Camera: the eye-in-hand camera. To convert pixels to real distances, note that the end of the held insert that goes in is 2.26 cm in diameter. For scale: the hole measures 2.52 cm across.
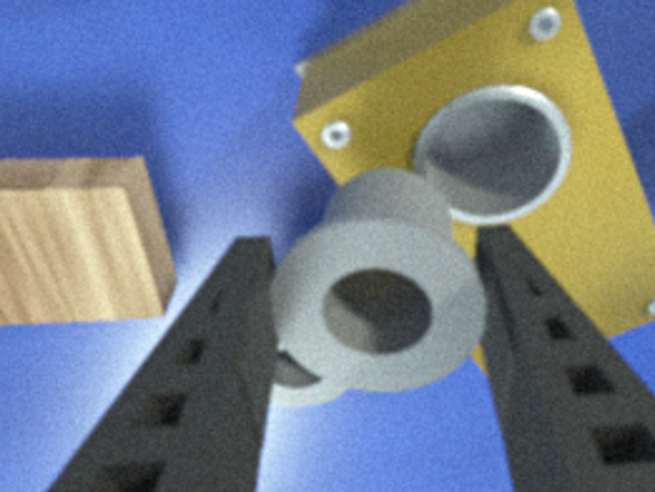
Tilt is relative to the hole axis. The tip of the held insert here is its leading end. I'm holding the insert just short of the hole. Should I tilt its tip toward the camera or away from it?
Toward the camera.
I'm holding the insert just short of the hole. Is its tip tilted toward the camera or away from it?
Away from the camera.
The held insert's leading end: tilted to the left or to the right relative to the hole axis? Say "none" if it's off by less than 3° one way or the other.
Right
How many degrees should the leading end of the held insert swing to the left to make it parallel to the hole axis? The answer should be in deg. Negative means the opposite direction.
5
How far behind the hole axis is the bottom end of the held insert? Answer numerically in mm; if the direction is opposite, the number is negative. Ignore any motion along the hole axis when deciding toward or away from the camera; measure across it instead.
3.9
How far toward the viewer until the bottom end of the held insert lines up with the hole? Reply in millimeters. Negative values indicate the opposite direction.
3.9
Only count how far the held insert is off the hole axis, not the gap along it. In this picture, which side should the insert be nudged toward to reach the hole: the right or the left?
It should be nudged toward the right.
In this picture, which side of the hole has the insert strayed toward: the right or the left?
It has strayed toward the left.
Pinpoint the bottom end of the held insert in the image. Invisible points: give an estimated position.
[388, 225]
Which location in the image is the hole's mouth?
[493, 161]
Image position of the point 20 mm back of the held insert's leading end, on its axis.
[379, 297]
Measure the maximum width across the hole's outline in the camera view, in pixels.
138 px
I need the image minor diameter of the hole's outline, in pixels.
114 px
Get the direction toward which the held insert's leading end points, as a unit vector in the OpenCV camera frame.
[0.02, -0.45, 0.89]
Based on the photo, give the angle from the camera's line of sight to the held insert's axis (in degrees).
32°
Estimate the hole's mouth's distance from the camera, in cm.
10.2 cm
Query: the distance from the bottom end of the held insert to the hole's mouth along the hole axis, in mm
7.0 mm
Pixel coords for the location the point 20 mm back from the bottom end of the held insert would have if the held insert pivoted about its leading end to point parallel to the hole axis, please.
[394, 308]
